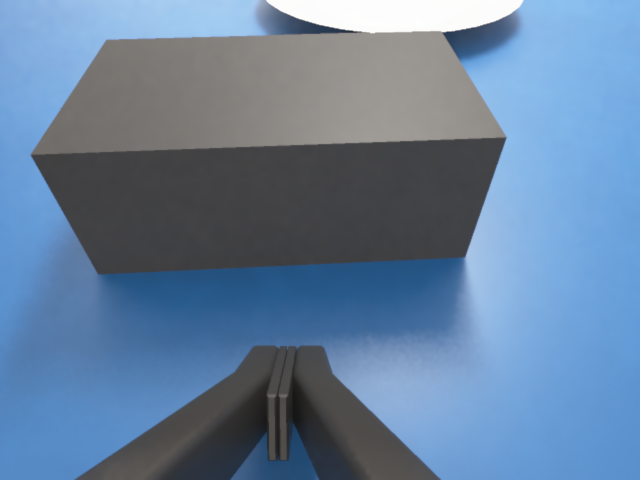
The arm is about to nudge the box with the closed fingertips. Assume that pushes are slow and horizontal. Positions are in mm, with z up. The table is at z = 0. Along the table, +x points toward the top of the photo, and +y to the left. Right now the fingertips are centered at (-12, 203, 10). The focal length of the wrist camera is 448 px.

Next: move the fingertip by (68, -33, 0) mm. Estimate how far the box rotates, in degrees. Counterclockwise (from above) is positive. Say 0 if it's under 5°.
15

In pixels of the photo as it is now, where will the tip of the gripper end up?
(377, 214)

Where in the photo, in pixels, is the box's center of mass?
(280, 144)

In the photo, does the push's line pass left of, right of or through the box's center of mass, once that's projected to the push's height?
Right of it
